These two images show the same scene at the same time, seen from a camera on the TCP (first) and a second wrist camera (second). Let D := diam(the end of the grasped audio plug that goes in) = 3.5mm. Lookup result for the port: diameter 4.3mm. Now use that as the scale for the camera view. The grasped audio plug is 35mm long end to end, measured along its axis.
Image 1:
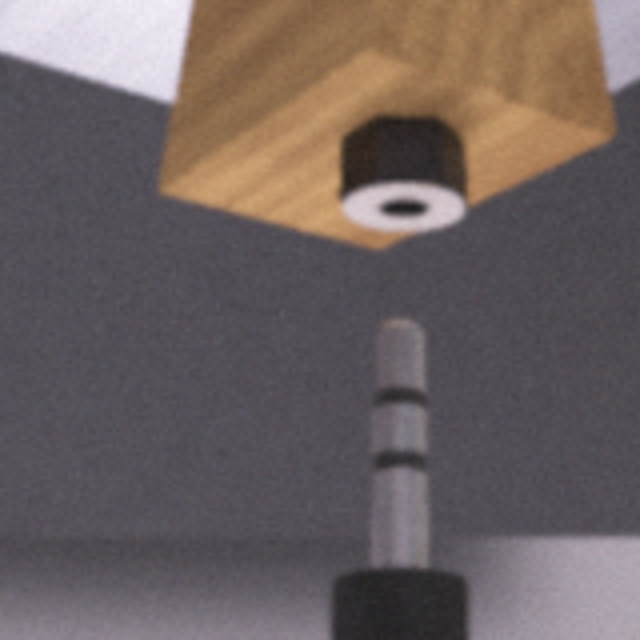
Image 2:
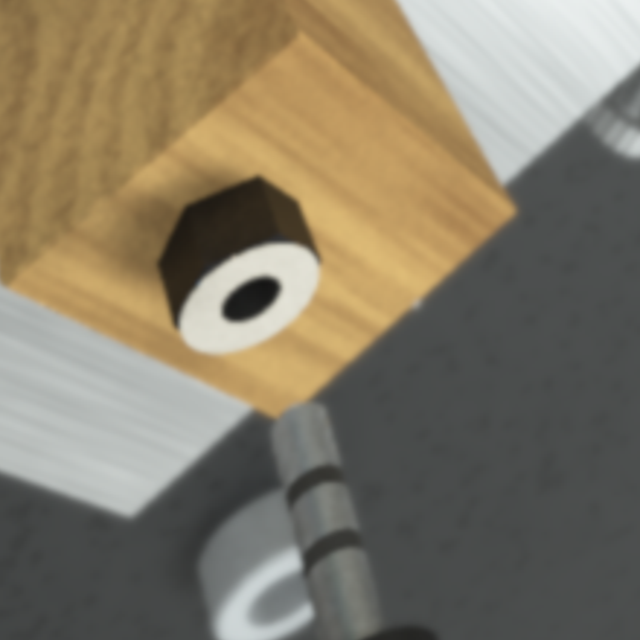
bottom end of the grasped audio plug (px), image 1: (400, 326)
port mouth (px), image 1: (404, 207)
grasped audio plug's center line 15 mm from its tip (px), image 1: (400, 605)
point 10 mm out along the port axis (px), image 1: (404, 358)
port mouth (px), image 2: (251, 298)
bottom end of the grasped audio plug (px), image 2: (296, 415)
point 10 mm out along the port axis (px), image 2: (299, 448)
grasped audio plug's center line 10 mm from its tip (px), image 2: (342, 596)
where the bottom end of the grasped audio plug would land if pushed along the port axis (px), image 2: (258, 300)
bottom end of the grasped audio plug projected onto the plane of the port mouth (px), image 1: (400, 211)
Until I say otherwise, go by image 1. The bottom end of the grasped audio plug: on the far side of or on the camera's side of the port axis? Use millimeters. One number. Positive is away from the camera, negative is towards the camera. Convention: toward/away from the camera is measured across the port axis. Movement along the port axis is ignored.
+1
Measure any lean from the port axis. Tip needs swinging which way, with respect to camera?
Toward the camera.
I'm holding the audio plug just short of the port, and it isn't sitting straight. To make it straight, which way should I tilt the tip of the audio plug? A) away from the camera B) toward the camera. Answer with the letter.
B
